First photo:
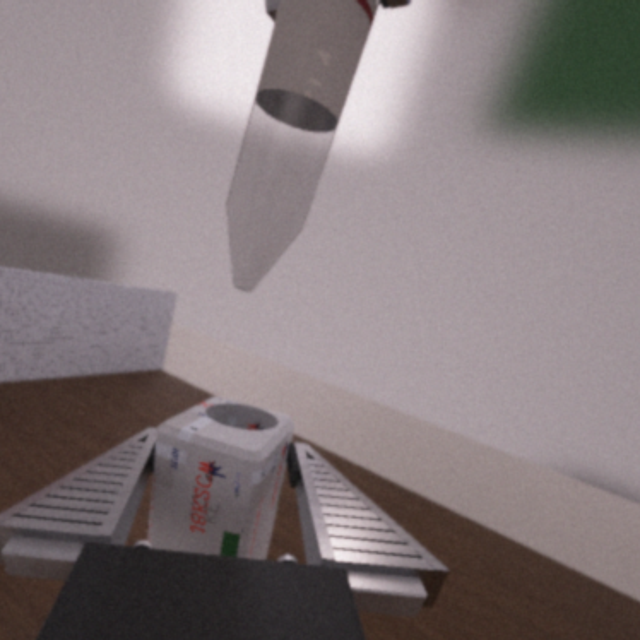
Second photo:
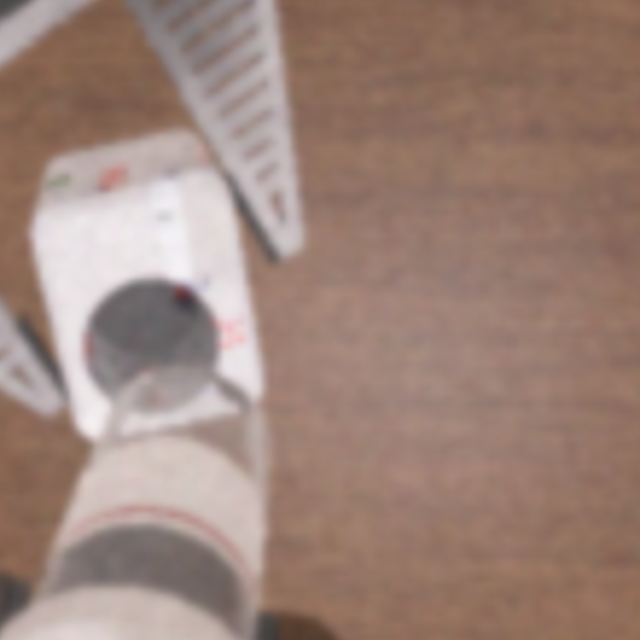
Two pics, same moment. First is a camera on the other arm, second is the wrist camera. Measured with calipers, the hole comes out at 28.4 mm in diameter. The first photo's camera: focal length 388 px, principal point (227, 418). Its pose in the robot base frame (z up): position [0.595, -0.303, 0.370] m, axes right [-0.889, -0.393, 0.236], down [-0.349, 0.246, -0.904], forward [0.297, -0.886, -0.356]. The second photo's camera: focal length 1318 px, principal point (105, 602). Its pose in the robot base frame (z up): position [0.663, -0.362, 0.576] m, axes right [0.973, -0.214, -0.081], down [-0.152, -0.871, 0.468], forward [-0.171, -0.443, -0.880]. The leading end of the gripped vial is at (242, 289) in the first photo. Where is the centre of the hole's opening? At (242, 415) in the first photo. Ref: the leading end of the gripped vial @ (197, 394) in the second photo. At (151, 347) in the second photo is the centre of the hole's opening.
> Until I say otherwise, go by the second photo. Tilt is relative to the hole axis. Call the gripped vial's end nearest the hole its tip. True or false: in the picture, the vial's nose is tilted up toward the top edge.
True

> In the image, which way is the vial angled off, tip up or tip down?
Tip up

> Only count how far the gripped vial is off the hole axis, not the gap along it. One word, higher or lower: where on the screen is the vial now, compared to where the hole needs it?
higher

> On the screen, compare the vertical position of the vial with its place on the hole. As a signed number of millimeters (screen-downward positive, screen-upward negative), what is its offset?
-4.0 mm

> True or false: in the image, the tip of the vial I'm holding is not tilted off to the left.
True

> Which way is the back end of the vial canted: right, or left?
It's canted left.

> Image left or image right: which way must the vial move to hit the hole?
Image left

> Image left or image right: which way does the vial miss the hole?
Image right
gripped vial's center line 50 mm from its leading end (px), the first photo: (294, 119)
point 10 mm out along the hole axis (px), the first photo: (246, 390)
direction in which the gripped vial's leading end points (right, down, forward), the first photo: [-0.29, 0.88, 0.37]
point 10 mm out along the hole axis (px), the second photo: (154, 360)
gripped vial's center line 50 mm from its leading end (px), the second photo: (167, 521)
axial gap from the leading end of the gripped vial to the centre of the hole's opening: 45.4 mm
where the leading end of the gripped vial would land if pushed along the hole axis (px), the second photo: (181, 327)
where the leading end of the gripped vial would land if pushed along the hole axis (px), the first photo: (223, 413)

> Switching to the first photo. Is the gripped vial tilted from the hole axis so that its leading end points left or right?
left

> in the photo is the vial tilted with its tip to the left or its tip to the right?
left
